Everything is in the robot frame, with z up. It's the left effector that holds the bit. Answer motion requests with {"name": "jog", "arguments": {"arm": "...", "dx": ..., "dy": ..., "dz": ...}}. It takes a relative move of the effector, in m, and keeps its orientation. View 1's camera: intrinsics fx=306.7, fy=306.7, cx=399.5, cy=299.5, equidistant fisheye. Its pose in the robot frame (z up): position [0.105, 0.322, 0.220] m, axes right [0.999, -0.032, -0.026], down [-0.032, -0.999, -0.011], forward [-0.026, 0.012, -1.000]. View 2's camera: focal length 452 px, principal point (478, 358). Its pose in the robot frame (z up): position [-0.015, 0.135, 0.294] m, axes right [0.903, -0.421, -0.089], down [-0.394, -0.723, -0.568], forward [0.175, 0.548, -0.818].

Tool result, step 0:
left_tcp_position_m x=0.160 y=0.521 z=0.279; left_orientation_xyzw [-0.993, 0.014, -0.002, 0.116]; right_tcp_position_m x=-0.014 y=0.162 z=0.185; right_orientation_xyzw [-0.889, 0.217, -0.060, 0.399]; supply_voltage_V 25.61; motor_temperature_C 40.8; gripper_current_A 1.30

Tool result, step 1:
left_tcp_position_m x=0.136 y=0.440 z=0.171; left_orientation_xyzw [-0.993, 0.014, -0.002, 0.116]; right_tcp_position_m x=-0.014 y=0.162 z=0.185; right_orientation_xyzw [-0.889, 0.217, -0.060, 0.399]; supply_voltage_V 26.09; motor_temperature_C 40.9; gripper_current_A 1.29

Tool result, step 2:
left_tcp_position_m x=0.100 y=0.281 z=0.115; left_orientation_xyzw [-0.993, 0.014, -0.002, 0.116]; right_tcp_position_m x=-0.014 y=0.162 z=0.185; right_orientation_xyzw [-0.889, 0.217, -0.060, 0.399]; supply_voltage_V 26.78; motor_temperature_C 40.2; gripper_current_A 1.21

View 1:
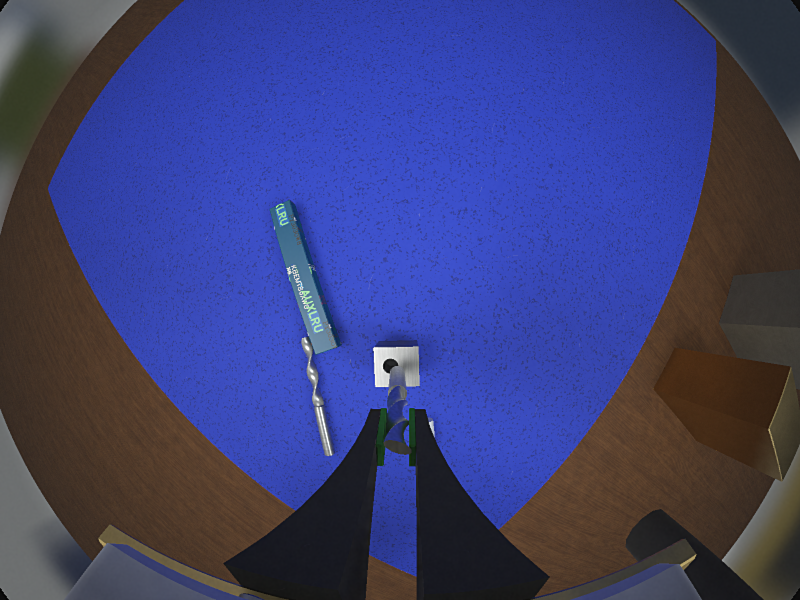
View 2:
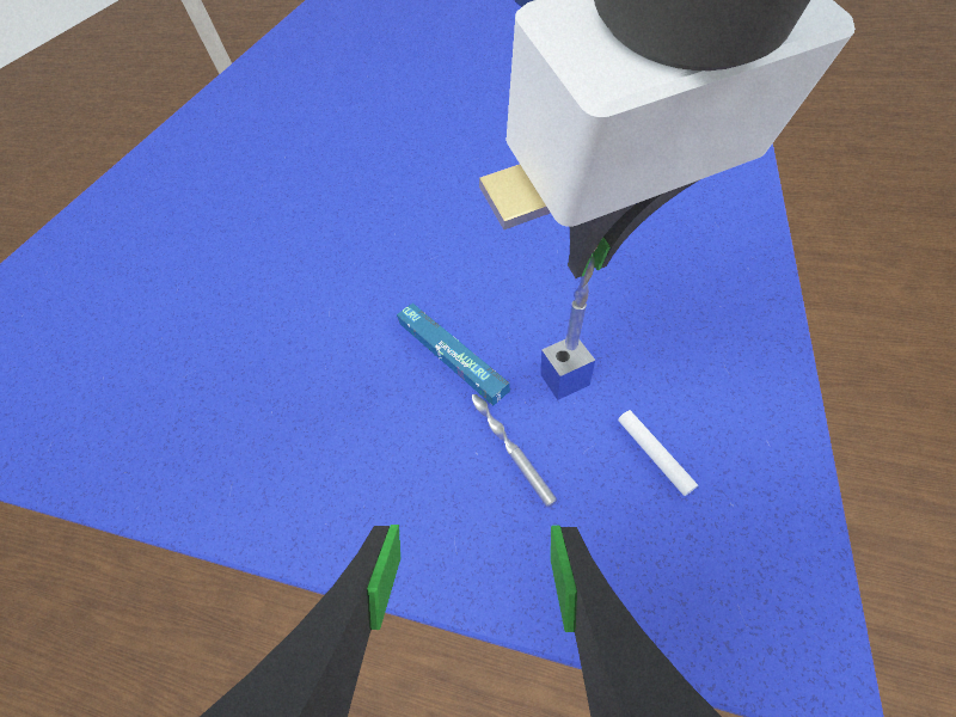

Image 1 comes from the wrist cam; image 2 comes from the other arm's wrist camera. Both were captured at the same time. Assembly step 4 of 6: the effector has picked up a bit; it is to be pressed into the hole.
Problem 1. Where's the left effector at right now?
x=0.100 y=0.281 z=0.115
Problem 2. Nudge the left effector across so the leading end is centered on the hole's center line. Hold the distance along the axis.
{"name": "jog", "arguments": {"arm": "left", "dx": -0.005, "dy": 0.002, "dz": 0.000}}
